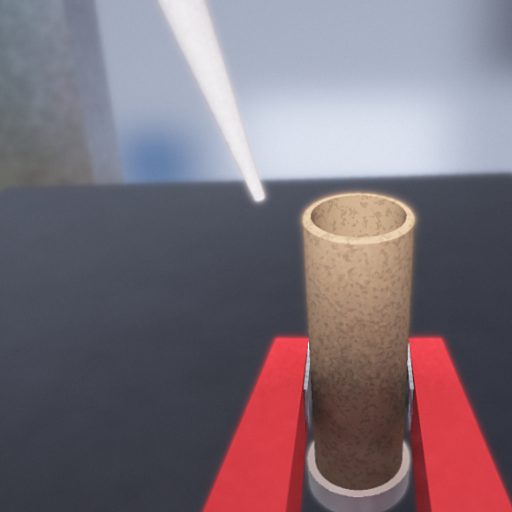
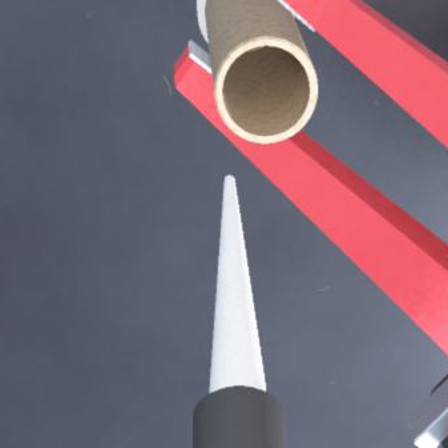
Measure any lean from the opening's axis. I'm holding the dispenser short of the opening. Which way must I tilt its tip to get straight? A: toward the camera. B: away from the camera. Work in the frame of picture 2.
B
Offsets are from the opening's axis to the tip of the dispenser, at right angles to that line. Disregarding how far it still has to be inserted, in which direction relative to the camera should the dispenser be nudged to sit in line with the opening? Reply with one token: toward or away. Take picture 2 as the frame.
toward
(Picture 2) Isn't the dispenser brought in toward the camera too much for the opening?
No
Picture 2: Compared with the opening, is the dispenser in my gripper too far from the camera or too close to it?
It's too far from the camera.
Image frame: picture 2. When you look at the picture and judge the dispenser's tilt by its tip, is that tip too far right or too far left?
The tip is too far right.
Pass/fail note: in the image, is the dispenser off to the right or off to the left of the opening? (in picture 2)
Off to the left
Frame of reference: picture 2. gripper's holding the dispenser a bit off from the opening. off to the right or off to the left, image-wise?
to the left
